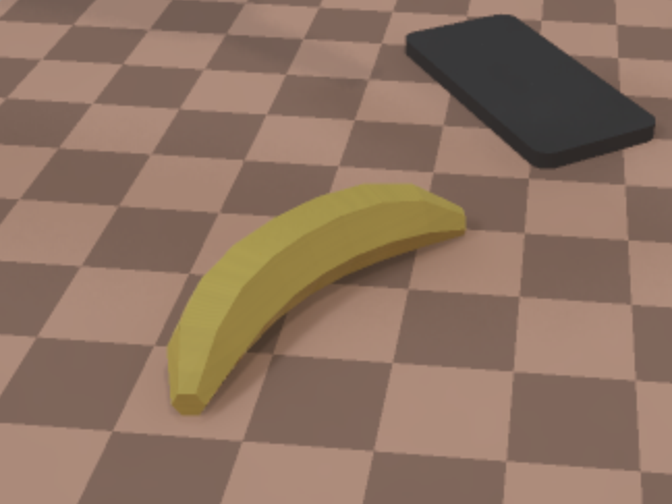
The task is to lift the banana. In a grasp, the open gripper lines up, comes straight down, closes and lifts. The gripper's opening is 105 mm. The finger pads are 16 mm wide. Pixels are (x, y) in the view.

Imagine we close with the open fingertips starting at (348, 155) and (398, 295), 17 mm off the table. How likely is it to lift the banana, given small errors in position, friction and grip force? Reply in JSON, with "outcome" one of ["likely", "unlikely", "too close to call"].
{"outcome": "too close to call"}
